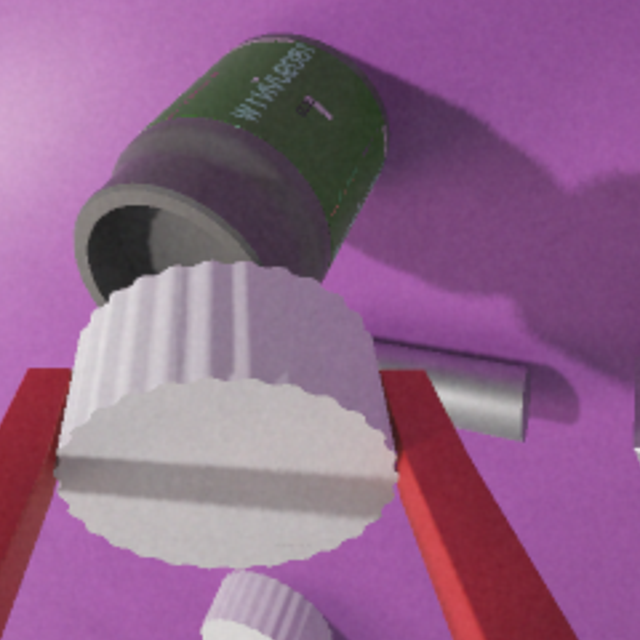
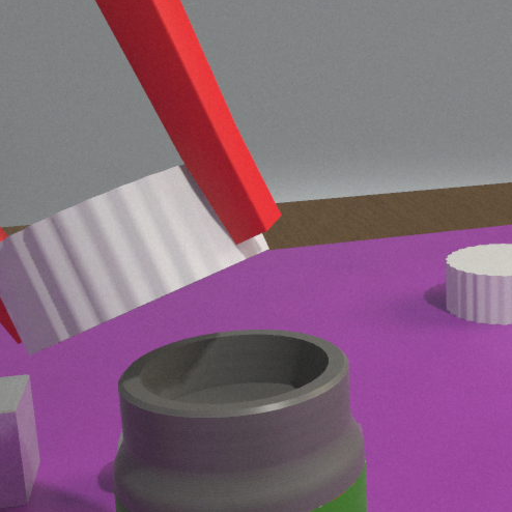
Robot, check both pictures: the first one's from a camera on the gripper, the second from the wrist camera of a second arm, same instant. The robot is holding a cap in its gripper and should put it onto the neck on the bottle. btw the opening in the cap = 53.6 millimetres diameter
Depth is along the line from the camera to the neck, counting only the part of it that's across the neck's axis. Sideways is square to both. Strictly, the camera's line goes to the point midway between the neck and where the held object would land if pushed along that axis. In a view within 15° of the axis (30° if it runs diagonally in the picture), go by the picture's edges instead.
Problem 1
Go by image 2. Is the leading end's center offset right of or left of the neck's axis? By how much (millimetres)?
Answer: 17.2 mm left

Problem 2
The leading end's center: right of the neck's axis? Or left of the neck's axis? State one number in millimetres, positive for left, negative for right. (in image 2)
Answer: 17.2
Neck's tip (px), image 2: (236, 366)
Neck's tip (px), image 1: (168, 286)

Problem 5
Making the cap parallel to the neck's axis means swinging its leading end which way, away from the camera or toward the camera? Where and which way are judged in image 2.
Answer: Away

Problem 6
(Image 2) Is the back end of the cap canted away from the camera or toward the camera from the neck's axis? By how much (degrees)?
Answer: 17 deg away
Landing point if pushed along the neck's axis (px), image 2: (158, 356)
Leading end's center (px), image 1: (225, 367)
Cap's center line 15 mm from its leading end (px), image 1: (225, 436)
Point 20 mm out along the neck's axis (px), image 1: (119, 349)
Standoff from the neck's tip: 14.1 mm
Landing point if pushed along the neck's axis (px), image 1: (254, 319)
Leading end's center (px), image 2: (153, 300)

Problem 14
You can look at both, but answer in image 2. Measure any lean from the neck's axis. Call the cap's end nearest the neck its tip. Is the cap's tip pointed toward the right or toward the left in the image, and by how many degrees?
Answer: Toward the right, 20°

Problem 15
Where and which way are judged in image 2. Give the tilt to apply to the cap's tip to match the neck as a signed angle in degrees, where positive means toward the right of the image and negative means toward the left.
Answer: -20°

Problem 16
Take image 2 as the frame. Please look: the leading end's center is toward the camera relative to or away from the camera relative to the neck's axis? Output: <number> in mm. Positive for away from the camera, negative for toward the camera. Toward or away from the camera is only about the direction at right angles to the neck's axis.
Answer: 11.7
